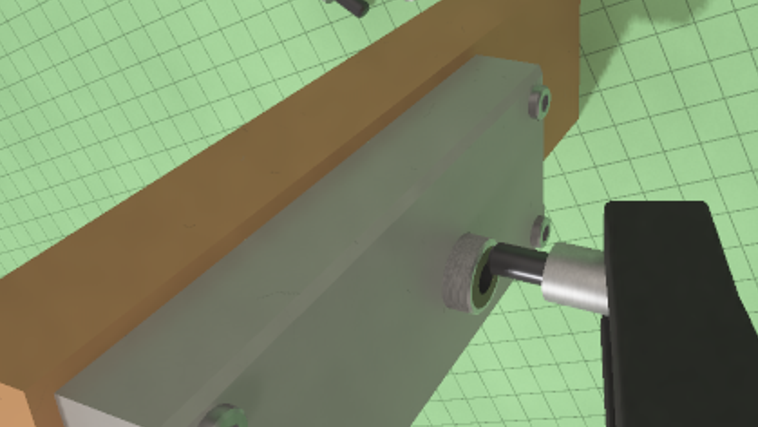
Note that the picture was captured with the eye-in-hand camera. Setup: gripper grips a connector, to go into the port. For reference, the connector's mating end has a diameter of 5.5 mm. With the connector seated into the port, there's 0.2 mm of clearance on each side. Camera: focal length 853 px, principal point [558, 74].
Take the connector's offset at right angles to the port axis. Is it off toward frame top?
Yes
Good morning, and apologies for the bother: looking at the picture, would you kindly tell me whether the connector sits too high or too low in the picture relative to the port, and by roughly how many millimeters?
Too high, by 3 mm
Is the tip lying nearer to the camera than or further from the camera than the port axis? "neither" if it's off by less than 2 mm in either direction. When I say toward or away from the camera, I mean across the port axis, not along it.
Nearer
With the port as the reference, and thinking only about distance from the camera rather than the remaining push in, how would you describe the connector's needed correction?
Further from the camera
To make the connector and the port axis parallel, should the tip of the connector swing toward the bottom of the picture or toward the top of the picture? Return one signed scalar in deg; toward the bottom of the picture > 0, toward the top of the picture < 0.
-1
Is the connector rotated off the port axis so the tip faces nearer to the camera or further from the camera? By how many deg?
1° further
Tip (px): [492, 257]
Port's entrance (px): [486, 277]
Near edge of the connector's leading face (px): [488, 256]
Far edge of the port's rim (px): [492, 278]
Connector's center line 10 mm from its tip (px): [547, 269]
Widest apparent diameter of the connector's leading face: 23 px
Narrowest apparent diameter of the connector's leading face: 9 px
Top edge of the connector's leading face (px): [495, 246]
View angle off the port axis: 68°
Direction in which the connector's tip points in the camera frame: [-0.93, -0.13, 0.35]
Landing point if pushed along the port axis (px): [484, 255]
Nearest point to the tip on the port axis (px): [494, 279]
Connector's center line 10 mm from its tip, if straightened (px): [547, 271]
